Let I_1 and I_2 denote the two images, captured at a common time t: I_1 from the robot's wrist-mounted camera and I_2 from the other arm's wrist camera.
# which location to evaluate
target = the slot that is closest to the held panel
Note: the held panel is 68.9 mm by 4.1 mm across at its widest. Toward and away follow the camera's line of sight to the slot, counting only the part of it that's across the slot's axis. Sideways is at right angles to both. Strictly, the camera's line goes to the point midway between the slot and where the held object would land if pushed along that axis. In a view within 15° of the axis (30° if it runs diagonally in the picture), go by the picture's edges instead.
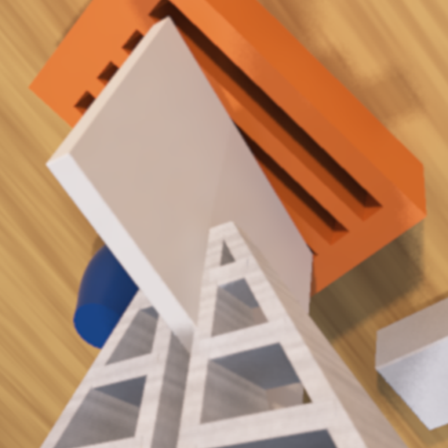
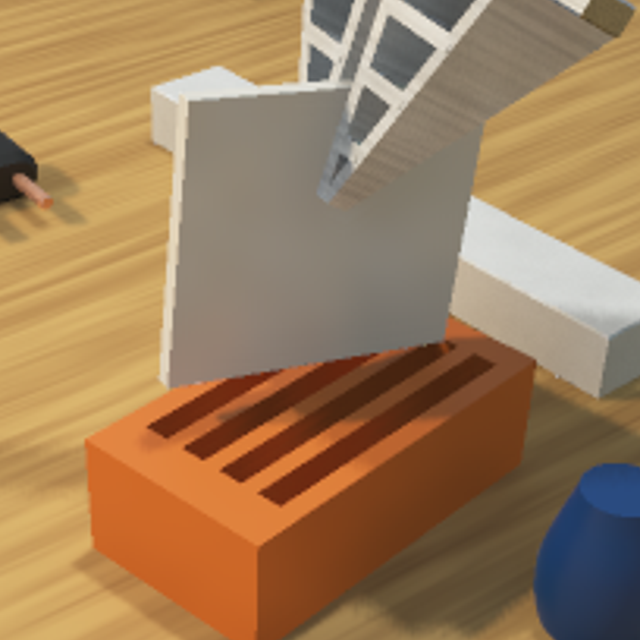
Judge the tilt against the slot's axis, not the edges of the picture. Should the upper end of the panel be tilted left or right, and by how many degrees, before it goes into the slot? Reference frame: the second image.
Left, 5 degrees
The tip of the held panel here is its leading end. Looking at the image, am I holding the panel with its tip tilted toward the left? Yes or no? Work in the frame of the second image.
Yes
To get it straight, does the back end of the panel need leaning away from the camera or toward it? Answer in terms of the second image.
Toward the camera
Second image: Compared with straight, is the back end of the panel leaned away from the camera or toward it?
Away from the camera
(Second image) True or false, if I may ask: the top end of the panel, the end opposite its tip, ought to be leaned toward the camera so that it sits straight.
True
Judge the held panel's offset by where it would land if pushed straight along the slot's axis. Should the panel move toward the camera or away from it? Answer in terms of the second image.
toward
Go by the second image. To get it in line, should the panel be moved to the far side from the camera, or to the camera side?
To the camera side, 2 mm.
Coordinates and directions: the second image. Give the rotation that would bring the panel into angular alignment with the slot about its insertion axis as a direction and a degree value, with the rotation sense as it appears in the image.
anticlockwise 19 deg
